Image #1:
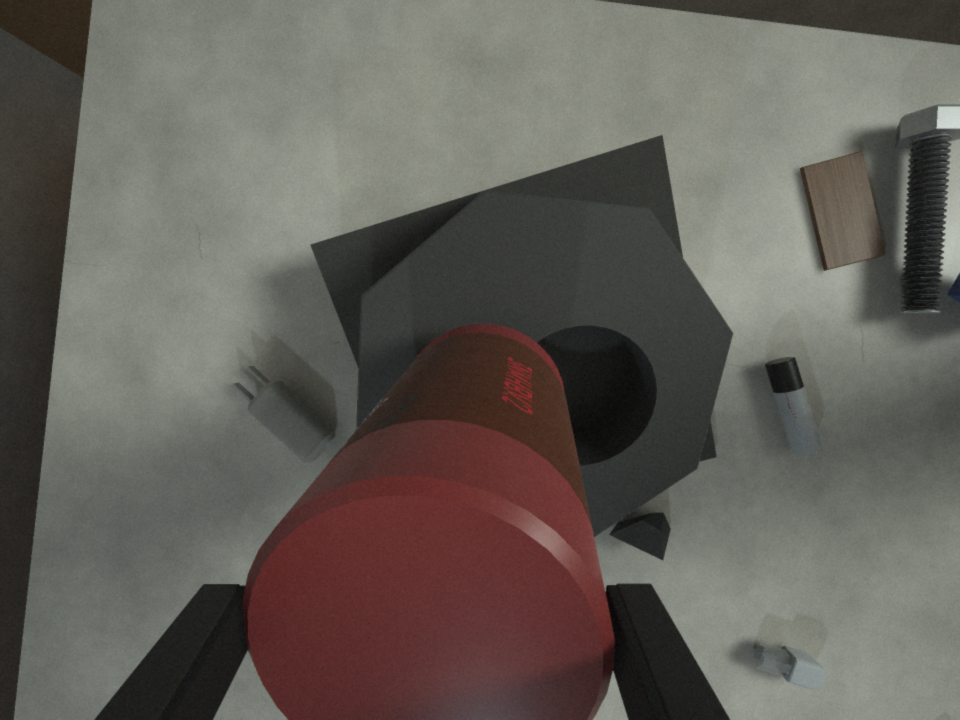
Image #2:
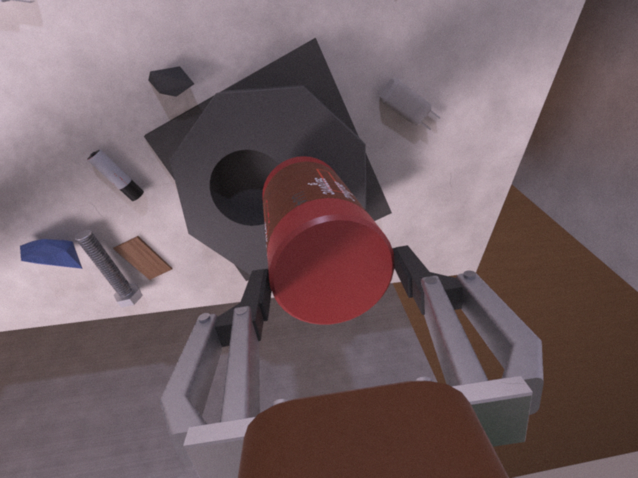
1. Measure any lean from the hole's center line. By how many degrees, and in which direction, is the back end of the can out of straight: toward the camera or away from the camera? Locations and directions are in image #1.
4°, toward the camera
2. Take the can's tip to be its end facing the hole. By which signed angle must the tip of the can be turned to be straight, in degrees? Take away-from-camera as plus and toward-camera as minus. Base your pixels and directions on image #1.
-4°
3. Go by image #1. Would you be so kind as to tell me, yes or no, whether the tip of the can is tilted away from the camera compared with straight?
Yes
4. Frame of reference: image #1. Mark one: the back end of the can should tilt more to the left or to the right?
right
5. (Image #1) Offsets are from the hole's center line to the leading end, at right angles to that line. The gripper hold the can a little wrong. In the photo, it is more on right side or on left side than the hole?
Left side
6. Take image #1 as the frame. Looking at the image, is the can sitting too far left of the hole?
Yes
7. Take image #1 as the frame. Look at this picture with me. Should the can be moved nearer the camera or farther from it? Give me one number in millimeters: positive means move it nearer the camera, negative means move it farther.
-20.4 mm
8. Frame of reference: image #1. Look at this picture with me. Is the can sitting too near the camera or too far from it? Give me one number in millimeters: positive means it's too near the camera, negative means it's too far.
+20.4 mm
